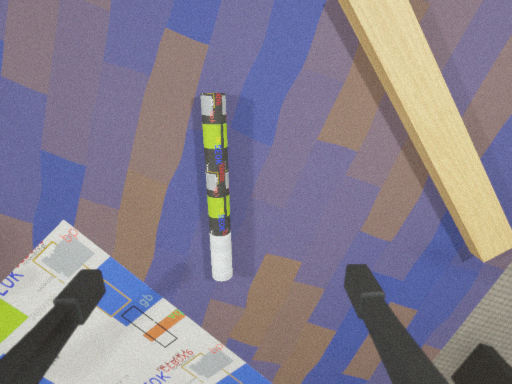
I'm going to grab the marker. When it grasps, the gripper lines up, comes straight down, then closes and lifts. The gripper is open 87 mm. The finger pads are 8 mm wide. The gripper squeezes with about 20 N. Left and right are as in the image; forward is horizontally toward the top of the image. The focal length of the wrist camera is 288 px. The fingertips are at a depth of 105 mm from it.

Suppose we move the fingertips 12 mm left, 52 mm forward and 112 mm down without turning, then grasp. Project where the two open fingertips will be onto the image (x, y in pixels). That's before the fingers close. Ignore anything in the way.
(151, 105) and (282, 104)

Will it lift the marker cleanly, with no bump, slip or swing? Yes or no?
Yes
